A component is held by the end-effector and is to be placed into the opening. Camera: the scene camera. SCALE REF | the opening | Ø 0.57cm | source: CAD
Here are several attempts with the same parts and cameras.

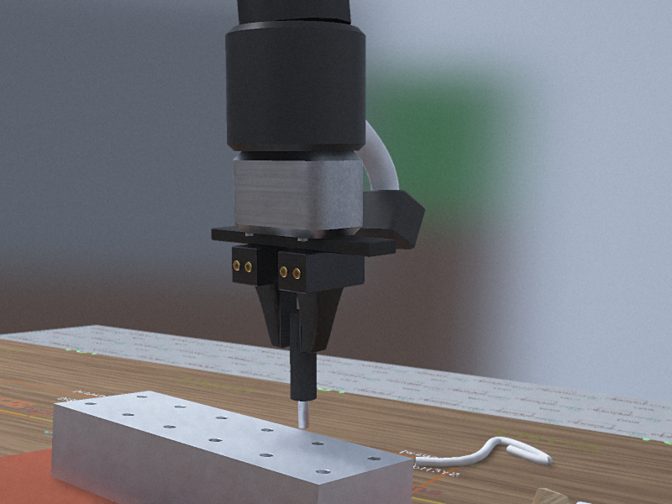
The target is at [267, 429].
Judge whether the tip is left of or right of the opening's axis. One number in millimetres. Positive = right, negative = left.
17
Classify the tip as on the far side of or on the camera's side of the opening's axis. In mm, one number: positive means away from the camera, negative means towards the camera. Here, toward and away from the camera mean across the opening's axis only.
5
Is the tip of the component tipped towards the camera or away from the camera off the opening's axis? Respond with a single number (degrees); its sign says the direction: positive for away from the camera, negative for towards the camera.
5
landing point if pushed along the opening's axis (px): [303, 428]

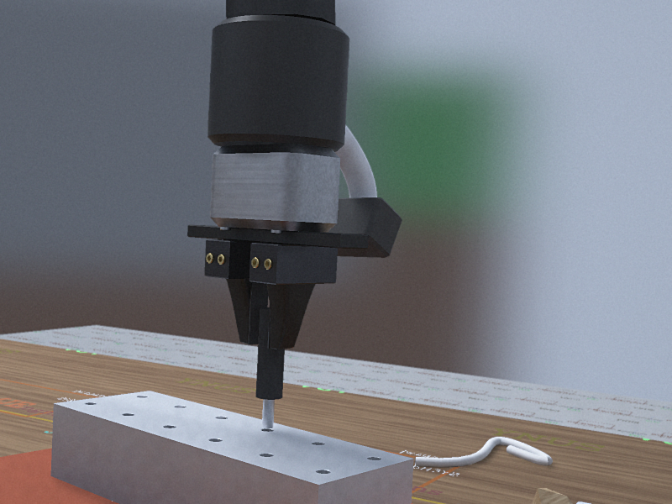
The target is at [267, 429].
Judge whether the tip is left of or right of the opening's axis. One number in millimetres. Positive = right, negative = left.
0
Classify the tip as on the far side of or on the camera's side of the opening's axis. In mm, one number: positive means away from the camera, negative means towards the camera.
0
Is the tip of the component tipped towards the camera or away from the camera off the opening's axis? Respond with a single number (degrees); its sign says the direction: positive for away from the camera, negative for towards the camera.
0
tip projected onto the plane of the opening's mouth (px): [267, 429]

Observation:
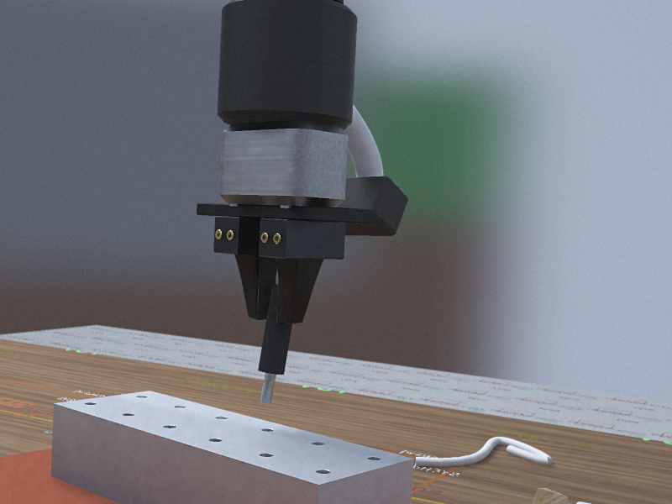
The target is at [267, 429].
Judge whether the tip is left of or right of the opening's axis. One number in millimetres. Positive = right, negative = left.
-1
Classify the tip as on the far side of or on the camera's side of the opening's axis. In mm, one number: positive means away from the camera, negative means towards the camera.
3
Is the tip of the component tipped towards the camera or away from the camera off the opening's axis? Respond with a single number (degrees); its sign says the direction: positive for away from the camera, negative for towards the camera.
-4
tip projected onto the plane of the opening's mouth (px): [264, 428]

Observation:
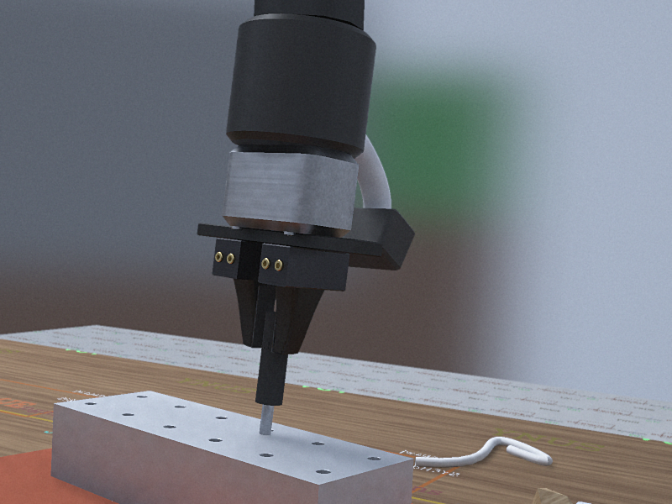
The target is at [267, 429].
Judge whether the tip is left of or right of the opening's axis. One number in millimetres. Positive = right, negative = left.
-1
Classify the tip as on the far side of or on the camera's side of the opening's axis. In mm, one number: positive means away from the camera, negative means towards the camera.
-9
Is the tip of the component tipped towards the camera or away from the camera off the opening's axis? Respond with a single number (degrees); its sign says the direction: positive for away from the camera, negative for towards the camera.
-2
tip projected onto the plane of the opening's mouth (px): [264, 434]
